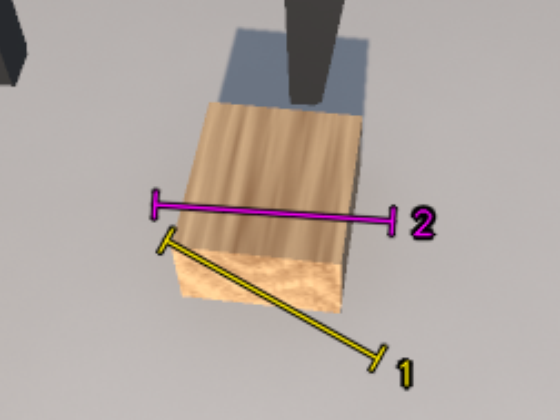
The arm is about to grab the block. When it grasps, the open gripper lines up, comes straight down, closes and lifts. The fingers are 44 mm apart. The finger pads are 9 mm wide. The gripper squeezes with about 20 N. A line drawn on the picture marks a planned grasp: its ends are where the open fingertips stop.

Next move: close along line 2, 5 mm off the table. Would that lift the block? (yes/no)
yes
